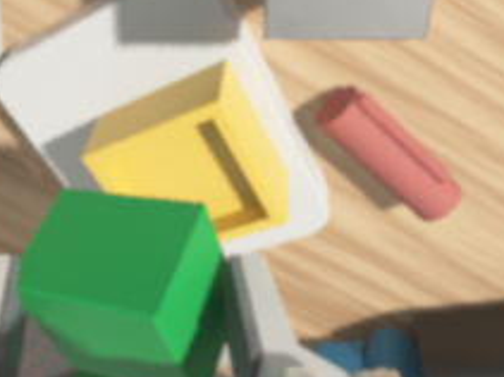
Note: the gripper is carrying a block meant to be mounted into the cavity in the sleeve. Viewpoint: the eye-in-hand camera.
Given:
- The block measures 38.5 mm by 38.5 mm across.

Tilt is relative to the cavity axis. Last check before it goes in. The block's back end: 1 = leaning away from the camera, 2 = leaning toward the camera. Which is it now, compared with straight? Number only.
1
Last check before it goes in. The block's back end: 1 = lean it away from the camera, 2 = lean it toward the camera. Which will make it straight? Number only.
2
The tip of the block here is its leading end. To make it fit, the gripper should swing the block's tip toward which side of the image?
Left
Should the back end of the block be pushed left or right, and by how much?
Right, 10°
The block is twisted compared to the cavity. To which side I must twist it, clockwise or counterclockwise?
Counterclockwise
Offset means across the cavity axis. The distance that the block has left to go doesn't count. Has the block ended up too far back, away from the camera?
No
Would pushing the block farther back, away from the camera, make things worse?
No
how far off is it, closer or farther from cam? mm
closer, 10.1 mm
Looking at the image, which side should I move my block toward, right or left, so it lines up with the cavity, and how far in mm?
Right, 4.8 mm
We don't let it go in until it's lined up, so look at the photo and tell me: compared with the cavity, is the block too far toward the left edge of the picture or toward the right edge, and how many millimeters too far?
Toward the left edge, 4.8 mm
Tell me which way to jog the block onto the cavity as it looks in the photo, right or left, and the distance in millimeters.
Right, 4.8 millimeters
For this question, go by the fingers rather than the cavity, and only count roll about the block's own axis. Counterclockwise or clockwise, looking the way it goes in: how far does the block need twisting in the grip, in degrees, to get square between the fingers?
clockwise, 21 degrees
